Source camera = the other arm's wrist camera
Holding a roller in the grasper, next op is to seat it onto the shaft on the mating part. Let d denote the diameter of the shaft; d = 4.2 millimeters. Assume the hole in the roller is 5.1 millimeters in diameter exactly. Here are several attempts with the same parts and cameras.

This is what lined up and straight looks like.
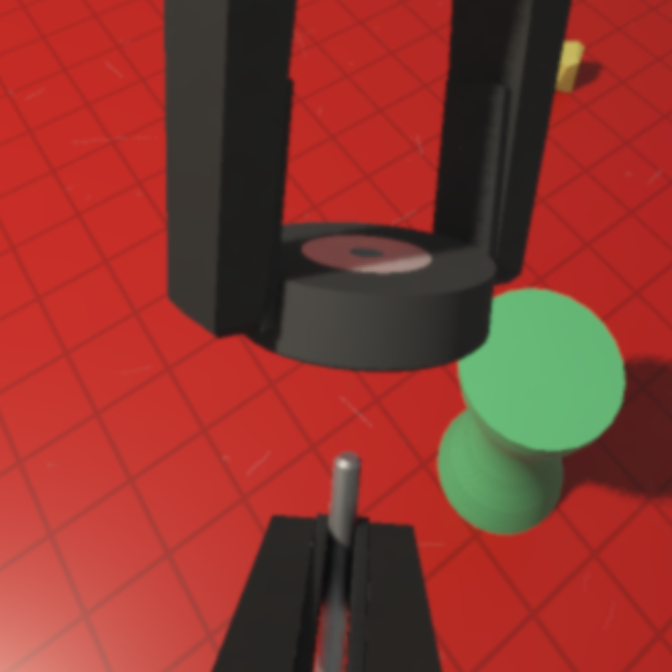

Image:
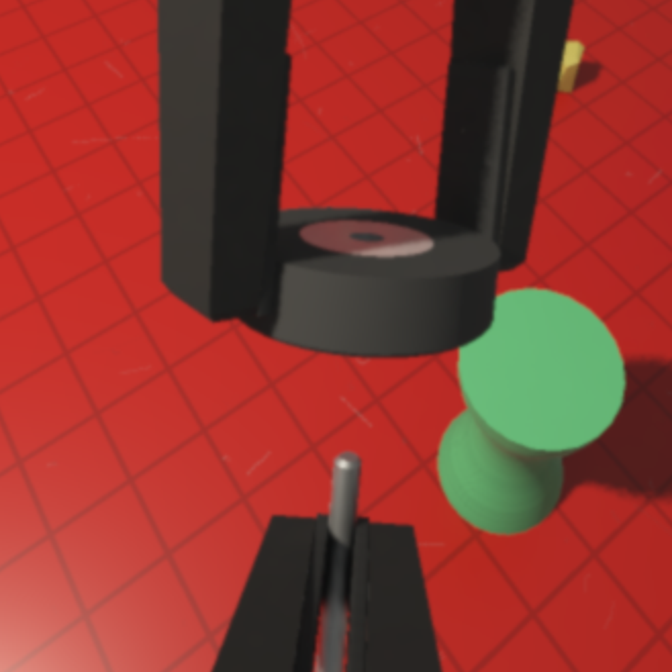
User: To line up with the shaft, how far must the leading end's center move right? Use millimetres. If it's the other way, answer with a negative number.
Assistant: 0.1
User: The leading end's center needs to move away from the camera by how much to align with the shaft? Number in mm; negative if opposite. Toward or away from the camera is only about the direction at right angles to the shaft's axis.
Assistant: 3.3
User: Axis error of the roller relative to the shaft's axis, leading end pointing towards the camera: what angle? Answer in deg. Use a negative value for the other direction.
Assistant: 0.0

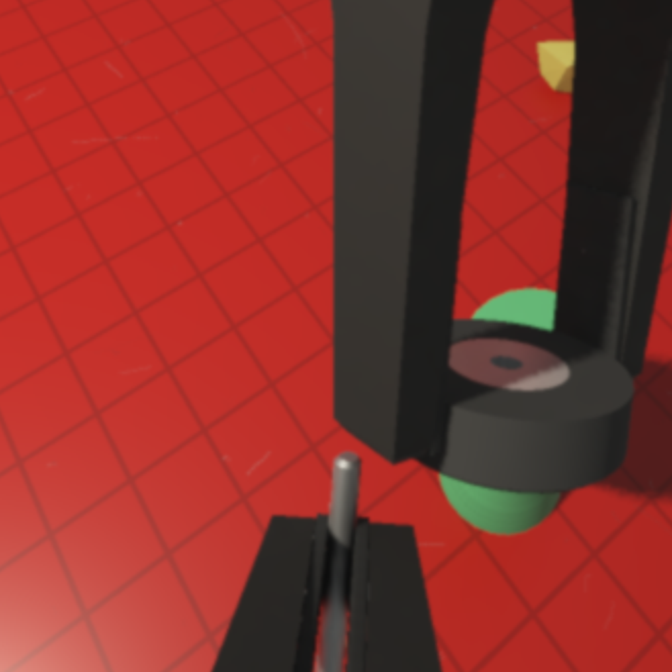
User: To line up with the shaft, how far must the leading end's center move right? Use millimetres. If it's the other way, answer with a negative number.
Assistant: -22.4
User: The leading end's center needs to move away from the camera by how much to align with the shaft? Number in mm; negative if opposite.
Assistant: -6.4
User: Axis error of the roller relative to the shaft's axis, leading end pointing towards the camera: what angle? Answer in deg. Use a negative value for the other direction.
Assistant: 0.0

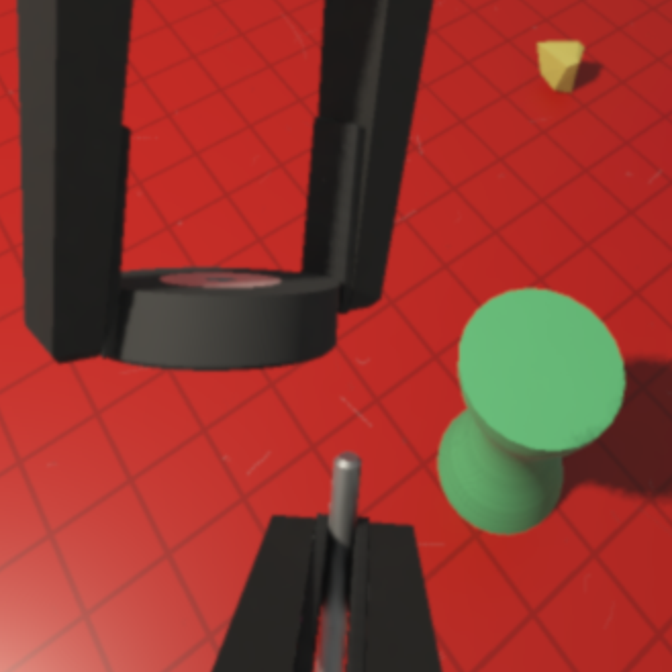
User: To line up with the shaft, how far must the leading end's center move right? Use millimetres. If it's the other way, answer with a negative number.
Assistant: 21.4
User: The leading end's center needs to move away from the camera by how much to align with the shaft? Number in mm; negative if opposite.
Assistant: -11.2
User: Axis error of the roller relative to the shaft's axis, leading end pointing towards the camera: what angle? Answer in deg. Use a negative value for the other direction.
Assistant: 10.8

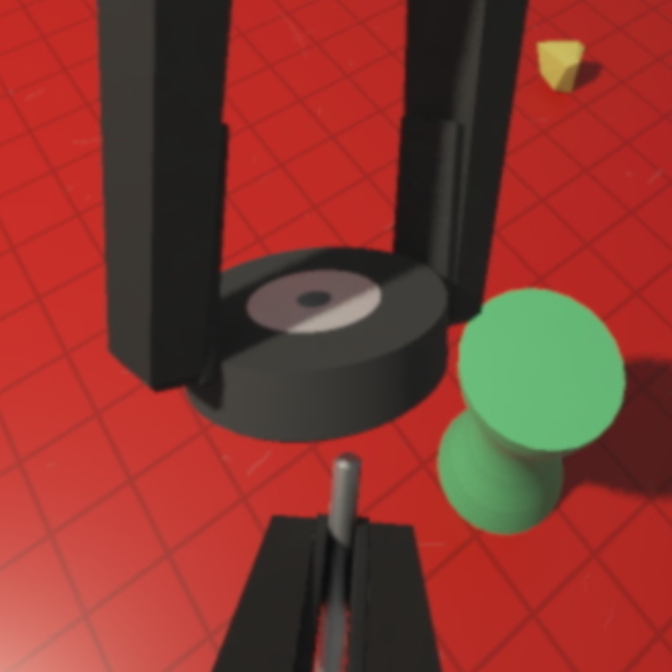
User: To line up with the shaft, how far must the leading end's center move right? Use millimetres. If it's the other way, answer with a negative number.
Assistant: 5.5
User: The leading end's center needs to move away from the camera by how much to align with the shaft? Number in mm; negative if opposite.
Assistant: 1.7
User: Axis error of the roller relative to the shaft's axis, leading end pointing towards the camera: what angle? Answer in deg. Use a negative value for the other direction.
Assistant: -7.9

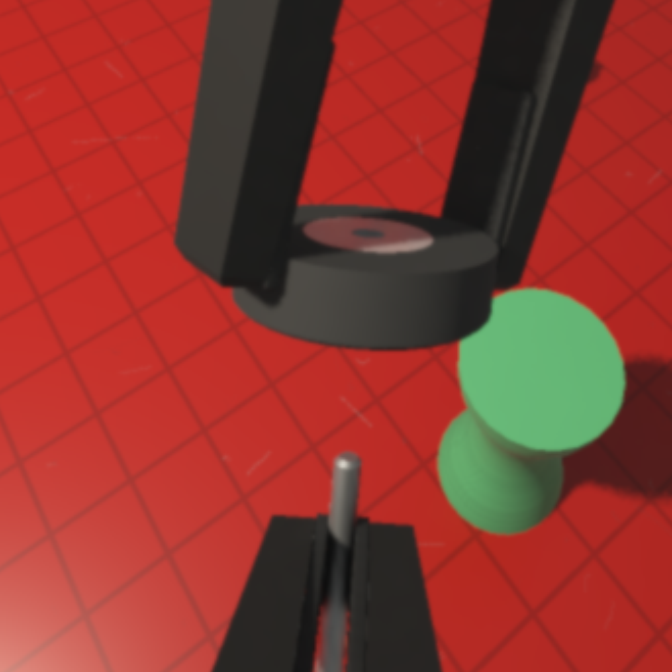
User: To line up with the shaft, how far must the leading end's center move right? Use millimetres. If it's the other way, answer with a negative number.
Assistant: 0.0
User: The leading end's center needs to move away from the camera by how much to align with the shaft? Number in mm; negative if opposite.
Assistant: 0.0
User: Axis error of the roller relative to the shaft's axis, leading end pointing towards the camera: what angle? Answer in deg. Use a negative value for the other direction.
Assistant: -0.3

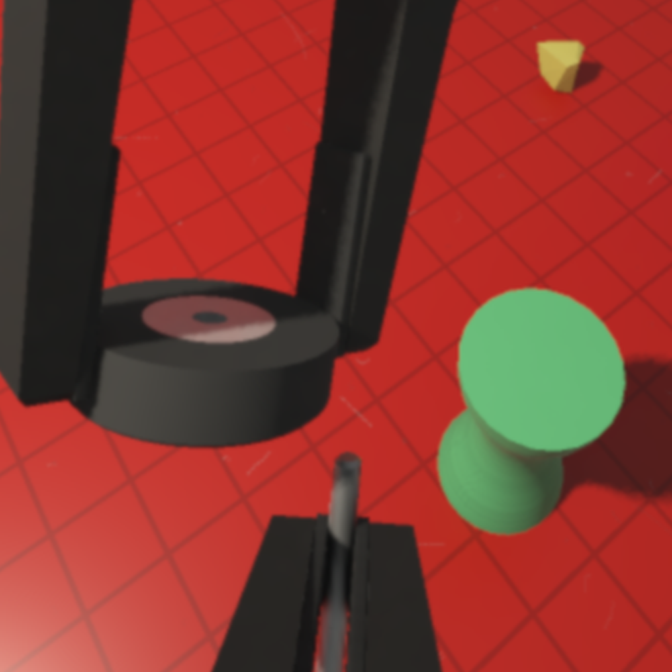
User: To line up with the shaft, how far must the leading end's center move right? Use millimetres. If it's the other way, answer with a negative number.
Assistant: 22.4
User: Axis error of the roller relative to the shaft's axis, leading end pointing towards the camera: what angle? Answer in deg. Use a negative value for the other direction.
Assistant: 1.1
